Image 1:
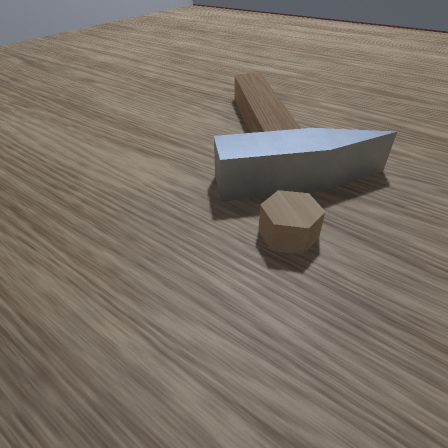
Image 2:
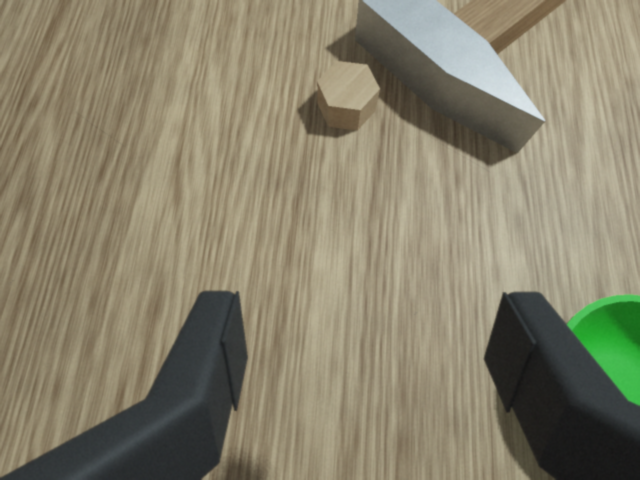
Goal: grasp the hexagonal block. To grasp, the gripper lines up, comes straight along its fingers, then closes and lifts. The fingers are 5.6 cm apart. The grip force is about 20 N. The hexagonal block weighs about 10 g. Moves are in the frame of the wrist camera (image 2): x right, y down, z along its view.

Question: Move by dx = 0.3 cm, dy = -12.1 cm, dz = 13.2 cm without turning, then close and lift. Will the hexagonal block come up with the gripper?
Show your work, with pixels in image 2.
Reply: Open fingertips: (293, 54) and (395, 54)
Their height above the table: 3.2 cm
Way in: clear.
Between the pads: nothing. They close 0.5 cm to the side of it.
Answer: No.
